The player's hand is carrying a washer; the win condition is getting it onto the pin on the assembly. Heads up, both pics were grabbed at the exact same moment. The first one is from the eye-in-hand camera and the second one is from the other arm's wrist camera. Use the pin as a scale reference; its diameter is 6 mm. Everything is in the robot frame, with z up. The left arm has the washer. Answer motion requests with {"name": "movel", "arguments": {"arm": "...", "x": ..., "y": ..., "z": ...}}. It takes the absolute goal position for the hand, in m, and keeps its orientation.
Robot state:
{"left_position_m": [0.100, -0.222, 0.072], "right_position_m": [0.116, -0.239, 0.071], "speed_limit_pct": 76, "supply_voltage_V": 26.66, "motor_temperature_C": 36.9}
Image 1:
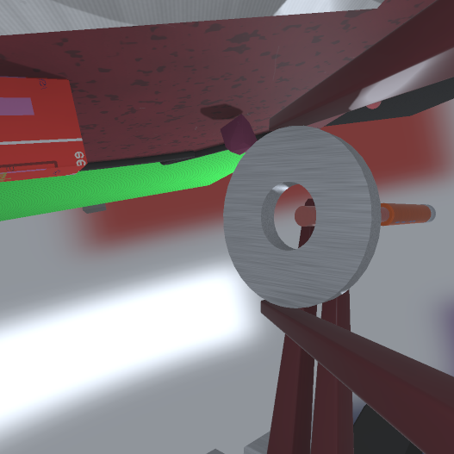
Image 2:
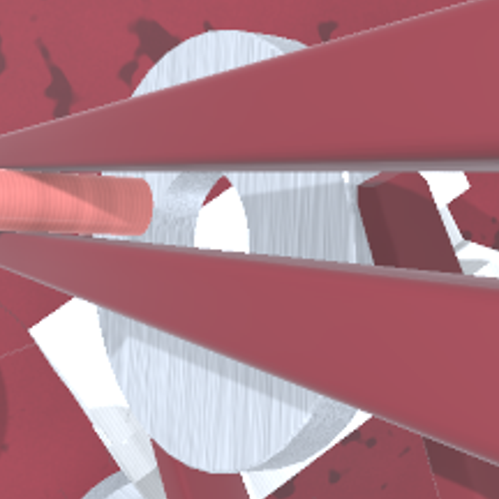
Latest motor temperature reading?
36.9 C

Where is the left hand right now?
[0.100, -0.222, 0.072]
